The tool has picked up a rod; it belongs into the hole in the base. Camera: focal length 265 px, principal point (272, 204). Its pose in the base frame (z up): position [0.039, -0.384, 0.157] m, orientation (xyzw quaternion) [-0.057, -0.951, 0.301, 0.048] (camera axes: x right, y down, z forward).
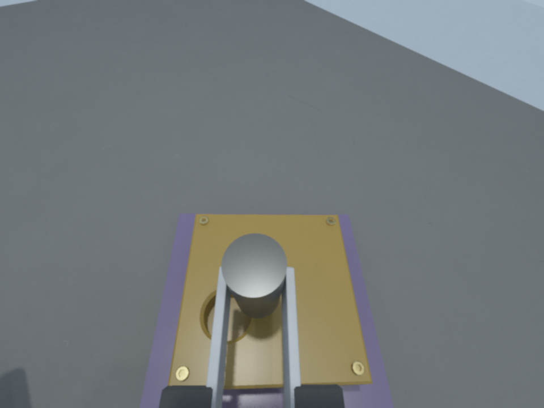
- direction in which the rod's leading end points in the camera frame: [-0.02, 0.50, 0.86]
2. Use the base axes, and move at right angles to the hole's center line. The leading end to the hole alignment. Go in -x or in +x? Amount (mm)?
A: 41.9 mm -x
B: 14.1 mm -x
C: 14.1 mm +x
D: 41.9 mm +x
C
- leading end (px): (258, 294)
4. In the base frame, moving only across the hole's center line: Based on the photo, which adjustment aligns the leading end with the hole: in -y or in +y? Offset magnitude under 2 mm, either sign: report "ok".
+y
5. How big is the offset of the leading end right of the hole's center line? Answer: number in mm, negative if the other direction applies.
13.4
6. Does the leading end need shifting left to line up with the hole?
yes
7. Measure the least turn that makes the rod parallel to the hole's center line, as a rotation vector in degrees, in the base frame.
[5, -3, 0]
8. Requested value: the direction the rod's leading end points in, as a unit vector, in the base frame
[-0.05, -0.08, -1.00]
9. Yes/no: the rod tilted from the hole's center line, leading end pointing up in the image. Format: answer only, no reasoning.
yes
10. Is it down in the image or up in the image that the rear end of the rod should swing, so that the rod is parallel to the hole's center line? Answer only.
up
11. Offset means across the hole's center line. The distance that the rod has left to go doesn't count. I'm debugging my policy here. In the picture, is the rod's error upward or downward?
Upward
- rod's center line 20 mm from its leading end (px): (256, 283)
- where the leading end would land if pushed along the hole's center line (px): (258, 300)
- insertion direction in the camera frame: [-0.06, 0.58, 0.81]
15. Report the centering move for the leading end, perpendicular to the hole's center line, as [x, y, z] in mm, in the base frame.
[14.1, 4.2, 0.0]
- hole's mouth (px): (227, 313)
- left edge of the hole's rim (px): (203, 313)
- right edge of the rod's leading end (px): (280, 295)
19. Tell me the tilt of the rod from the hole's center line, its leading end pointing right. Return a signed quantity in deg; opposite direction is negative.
2.2
